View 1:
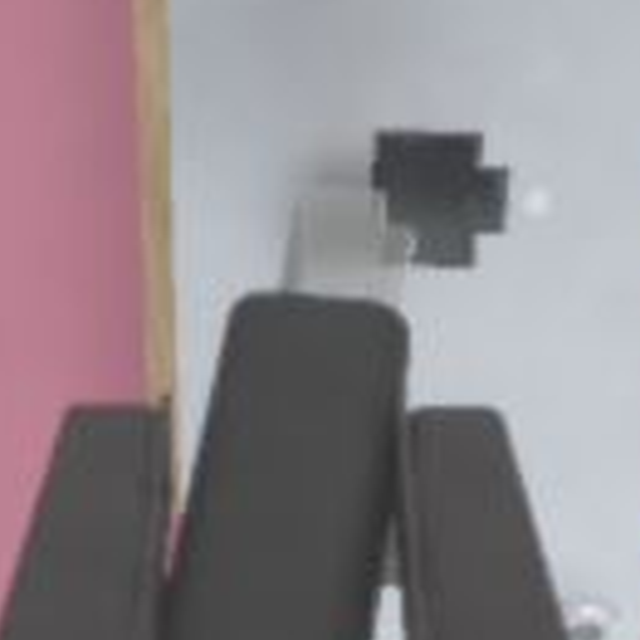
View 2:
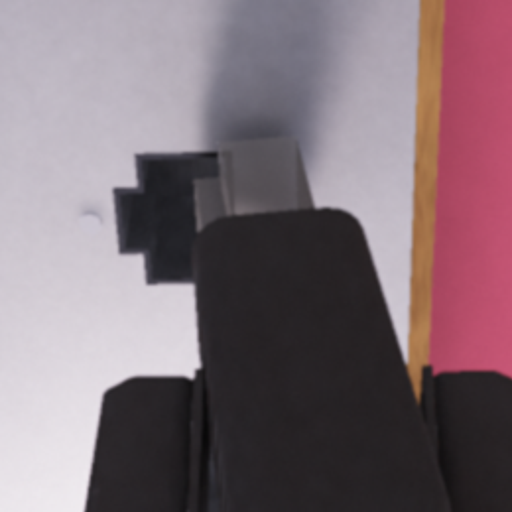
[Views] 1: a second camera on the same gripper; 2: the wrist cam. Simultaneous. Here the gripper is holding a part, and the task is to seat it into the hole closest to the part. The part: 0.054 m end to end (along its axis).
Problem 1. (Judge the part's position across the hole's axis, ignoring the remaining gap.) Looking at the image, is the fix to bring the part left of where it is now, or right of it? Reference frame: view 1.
The fix is to bring it right.
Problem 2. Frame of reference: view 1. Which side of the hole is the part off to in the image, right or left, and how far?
Left, 6.6 mm
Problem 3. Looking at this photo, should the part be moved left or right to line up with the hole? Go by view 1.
It should be moved right.
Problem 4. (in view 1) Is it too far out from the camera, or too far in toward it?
Too far out from the camera, 2.6 mm.
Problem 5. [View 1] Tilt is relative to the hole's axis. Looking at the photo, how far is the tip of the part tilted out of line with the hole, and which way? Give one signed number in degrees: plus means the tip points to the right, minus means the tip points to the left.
7°
